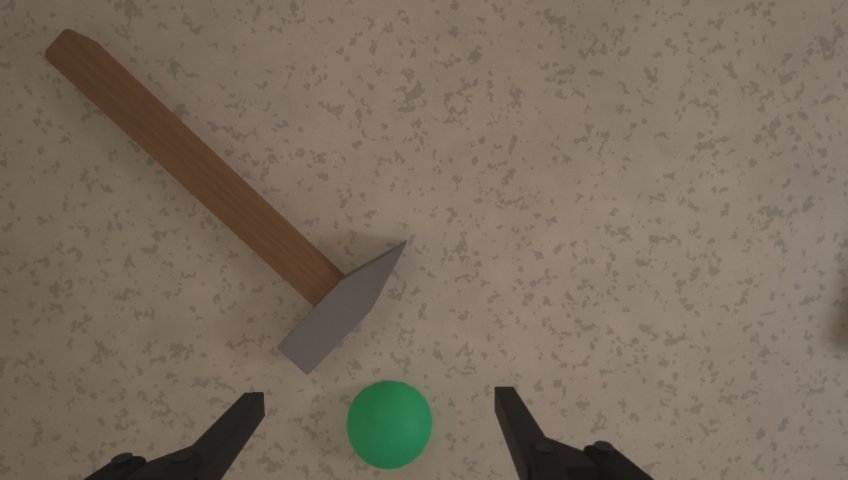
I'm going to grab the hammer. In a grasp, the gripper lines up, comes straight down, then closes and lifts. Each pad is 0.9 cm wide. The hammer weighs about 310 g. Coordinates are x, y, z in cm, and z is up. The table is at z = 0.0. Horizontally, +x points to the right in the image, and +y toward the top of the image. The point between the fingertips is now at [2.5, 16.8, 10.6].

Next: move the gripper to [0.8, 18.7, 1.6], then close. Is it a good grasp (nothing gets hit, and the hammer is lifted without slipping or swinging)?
Yes.

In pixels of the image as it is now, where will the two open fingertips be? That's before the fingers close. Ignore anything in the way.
[286, 293] and [433, 290]

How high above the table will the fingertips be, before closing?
1.6 cm
